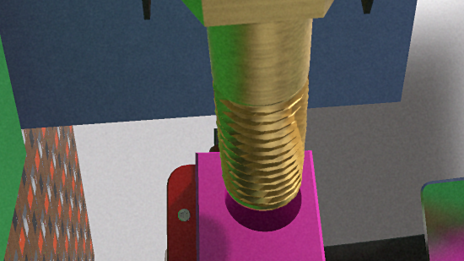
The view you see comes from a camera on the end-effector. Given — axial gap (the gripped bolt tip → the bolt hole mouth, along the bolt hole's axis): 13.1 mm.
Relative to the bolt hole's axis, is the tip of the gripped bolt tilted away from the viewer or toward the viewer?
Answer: Toward
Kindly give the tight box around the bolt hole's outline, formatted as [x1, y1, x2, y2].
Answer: [224, 163, 301, 231]
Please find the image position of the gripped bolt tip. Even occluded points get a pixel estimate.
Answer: (262, 177)
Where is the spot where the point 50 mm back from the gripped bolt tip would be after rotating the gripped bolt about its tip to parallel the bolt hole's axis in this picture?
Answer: (279, 47)
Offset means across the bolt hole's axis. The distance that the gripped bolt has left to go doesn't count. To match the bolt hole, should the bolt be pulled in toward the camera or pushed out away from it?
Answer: Pushed out
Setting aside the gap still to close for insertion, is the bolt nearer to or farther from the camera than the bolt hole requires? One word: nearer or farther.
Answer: nearer
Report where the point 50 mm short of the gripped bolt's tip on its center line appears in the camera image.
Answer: (259, 39)
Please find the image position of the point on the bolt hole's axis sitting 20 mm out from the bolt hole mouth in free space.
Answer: (268, 157)
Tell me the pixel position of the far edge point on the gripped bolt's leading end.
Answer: (266, 148)
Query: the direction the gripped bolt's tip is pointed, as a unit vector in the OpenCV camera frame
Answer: [0.12, 0.58, 0.81]
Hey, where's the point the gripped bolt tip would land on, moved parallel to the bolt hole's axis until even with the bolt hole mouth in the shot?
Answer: (259, 202)
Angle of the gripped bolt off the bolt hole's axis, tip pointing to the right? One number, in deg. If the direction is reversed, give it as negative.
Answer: 5
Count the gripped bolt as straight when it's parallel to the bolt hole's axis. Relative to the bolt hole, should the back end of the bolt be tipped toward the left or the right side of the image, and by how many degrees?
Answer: Toward the right side, 5 degrees
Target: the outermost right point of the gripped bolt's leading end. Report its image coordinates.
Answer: (299, 181)
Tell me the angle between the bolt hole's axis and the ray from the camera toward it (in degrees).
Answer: 28°
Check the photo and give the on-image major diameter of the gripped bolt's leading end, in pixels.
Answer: 73 px
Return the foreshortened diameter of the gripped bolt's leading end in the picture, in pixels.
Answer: 61 px
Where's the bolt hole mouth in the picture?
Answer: (262, 196)
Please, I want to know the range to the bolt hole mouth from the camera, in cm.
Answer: 18.3 cm
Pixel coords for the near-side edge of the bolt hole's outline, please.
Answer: (258, 231)
